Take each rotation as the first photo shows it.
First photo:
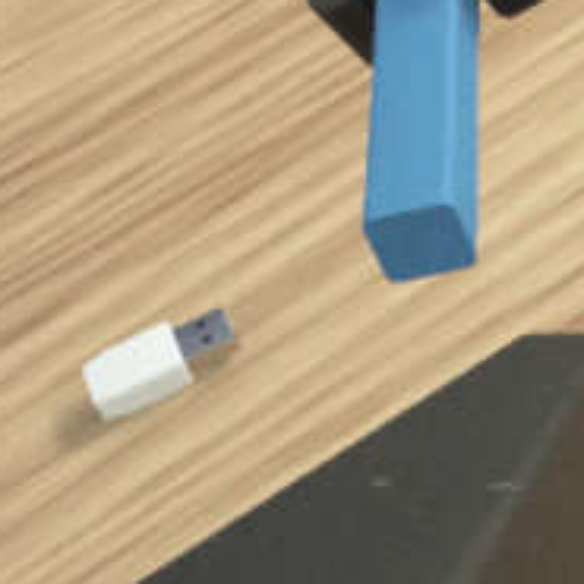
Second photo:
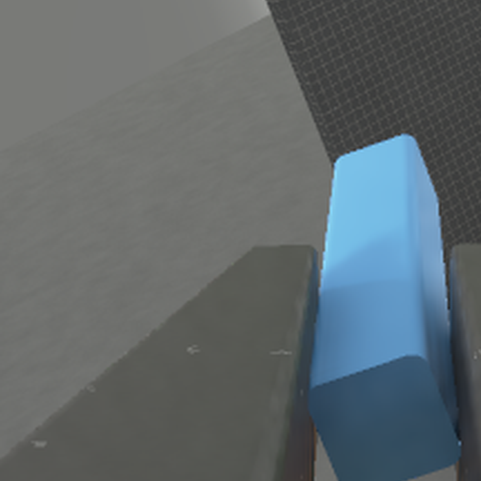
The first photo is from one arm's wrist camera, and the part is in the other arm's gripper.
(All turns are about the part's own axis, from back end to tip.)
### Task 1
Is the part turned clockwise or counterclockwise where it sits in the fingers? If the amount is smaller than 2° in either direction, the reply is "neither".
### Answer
Clockwise
